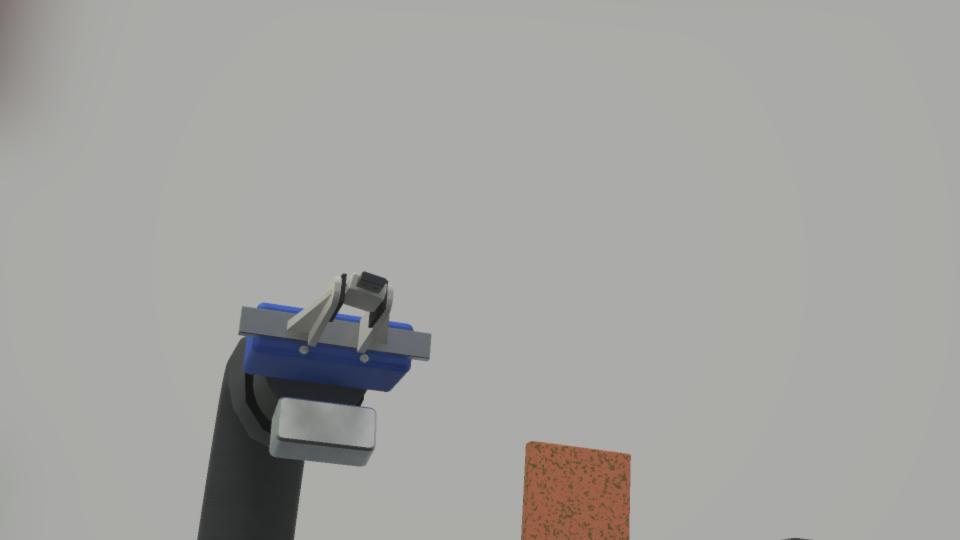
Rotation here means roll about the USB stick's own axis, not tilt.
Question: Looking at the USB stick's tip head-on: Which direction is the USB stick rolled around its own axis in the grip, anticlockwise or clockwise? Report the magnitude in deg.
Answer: clockwise, 10 degrees
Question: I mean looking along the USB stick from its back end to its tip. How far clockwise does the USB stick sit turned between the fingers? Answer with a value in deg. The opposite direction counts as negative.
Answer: -10
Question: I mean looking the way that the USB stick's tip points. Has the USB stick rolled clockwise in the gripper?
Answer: no
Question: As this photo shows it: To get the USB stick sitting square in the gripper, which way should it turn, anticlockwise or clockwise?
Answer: anticlockwise
